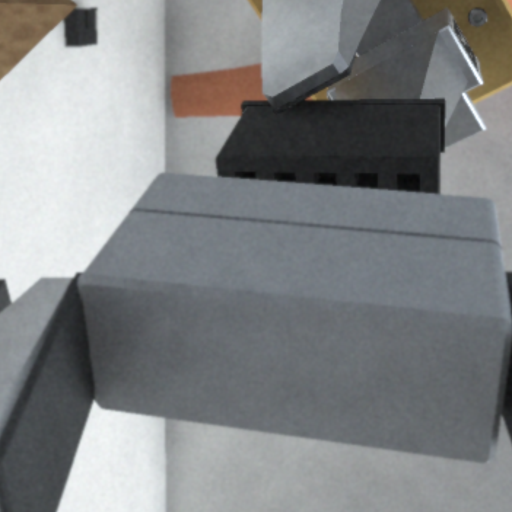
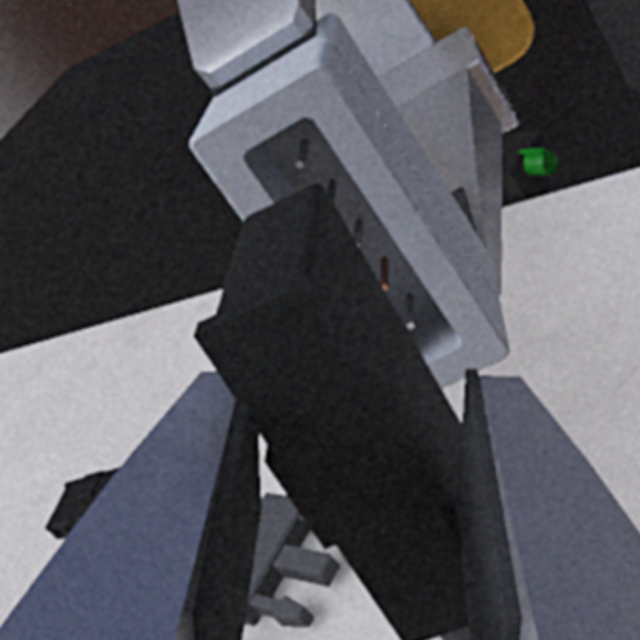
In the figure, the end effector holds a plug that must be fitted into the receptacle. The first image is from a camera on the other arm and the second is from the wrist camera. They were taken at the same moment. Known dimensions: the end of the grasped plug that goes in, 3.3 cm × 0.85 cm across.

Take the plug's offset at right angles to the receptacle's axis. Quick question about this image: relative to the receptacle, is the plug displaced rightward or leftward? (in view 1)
It's displaced leftward.
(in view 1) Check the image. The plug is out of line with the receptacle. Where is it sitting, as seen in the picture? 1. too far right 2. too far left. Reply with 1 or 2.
2
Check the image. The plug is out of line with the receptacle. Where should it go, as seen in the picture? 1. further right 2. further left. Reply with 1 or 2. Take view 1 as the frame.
1
